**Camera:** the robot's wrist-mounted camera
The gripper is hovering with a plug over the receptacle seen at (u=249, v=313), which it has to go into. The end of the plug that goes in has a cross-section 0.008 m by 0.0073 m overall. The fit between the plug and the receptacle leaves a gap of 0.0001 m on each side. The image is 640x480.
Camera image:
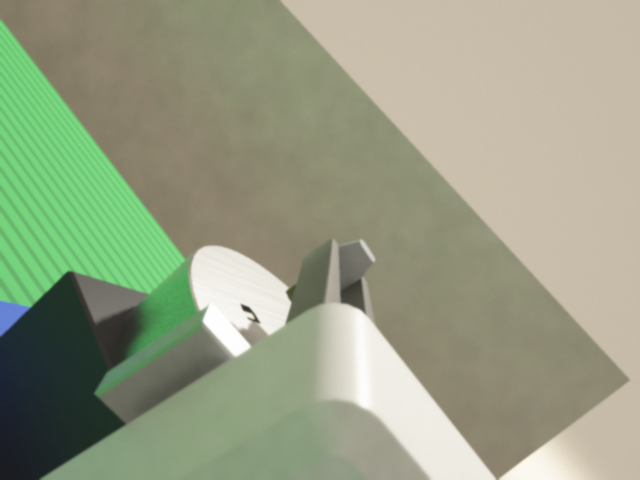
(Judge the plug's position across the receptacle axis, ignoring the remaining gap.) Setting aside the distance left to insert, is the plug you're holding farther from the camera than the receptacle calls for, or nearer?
Farther
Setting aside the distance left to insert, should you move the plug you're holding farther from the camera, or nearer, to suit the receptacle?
Nearer
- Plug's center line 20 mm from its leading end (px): (341, 267)
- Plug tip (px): (292, 298)
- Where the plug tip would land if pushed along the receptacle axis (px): (266, 321)
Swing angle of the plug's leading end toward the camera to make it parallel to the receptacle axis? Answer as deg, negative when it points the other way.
4.8
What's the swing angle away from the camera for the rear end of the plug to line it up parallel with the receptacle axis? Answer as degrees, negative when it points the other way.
4.8
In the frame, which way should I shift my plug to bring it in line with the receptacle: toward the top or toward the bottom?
top
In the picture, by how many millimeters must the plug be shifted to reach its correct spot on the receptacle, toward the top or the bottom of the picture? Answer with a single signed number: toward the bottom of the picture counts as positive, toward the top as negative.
-5.9 mm
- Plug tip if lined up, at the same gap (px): (276, 289)
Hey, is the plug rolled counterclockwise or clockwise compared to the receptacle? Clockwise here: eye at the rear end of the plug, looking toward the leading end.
Counterclockwise
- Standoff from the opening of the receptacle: 12.2 mm
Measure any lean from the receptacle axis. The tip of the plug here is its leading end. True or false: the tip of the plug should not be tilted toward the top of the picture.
True
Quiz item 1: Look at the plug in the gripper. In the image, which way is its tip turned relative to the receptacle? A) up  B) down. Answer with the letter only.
A
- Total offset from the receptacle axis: 9.3 mm
